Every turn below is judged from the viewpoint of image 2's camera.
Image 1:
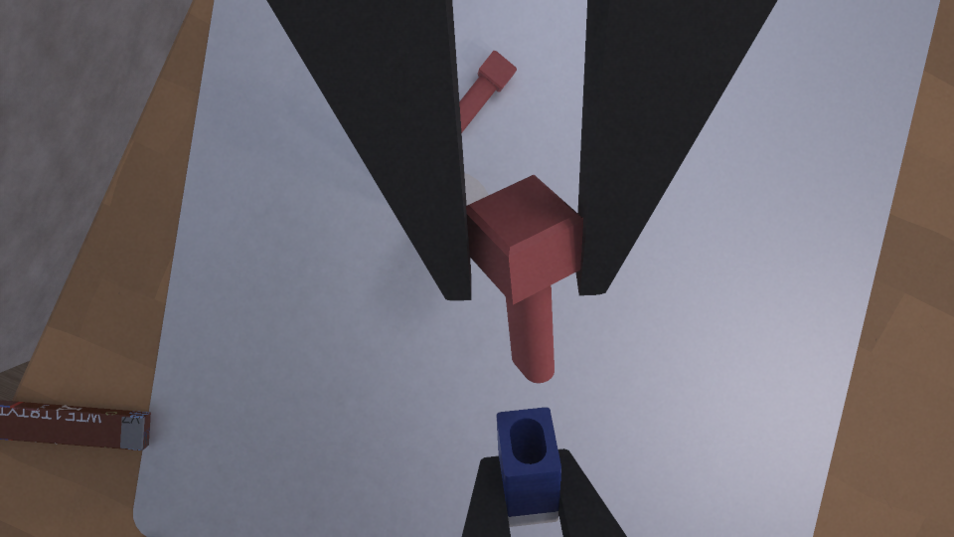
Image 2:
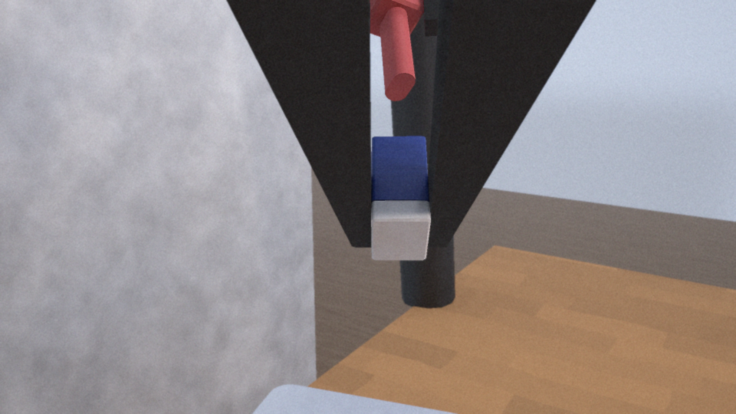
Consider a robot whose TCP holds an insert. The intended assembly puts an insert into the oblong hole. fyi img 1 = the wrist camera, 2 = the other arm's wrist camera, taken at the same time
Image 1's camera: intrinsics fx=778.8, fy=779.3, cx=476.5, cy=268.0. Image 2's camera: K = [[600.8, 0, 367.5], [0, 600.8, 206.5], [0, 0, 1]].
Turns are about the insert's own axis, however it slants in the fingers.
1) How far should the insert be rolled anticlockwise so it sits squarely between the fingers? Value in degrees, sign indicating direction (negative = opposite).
30
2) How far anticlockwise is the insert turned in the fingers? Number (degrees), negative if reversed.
-30
